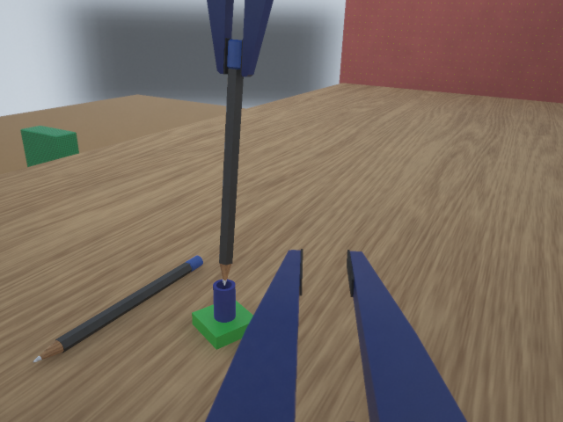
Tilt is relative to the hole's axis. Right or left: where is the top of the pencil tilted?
right

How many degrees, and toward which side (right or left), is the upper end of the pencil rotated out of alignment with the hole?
4° to the right

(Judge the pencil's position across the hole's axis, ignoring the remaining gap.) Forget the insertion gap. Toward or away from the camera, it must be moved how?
Away from the camera

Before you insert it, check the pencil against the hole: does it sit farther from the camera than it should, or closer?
Closer

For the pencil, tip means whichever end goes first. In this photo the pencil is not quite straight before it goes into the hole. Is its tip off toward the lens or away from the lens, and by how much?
Toward the lens, 2°

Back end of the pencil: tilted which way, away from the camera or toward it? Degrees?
Away from the camera, 2°

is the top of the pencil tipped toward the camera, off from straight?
no
